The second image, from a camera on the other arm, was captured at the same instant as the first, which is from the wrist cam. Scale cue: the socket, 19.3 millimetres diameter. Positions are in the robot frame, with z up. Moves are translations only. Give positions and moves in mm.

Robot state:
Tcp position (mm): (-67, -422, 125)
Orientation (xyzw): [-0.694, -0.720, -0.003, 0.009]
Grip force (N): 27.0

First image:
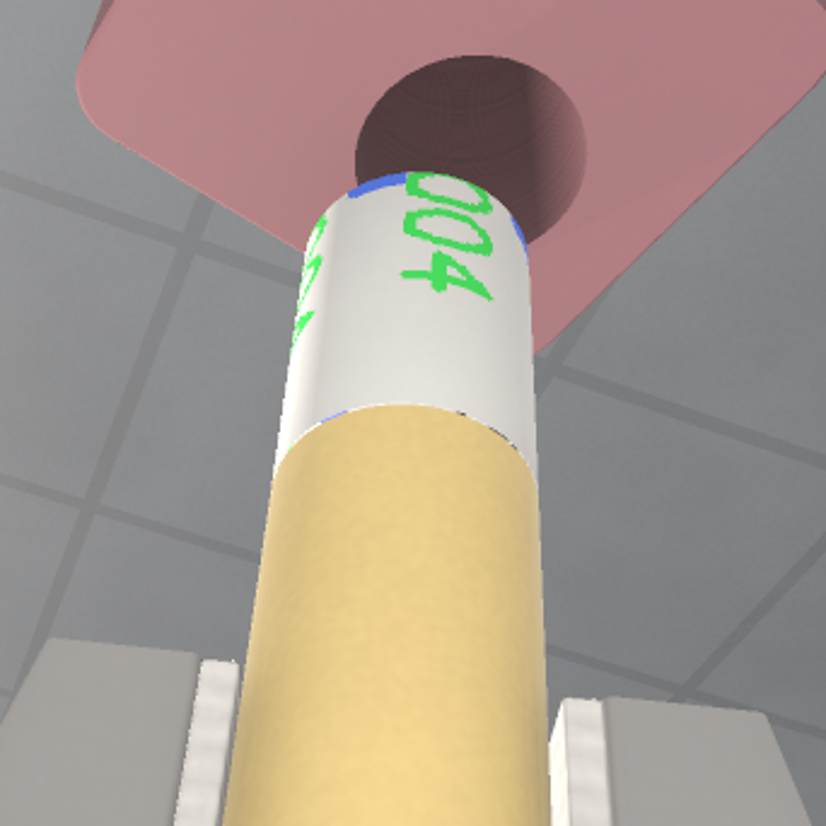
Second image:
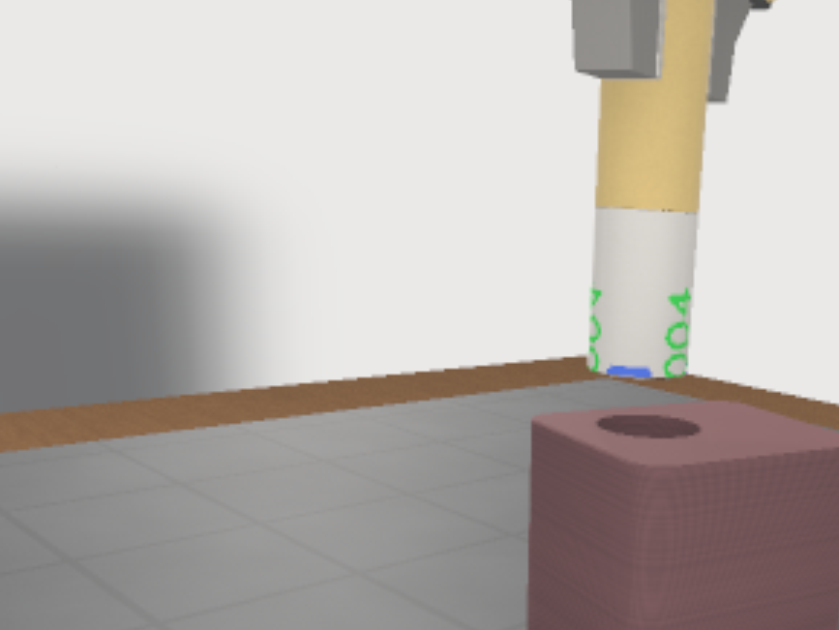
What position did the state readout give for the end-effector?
(-67, -422, 125)

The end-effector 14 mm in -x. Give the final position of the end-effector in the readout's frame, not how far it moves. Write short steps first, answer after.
Now at (-67, -422, 125)
Move by (-14, 0, 0)
x: -67 - 14 = -81
y: -422 + 0 = -422
z: 125 + 0 = 125
=> (-81, -422, 125)
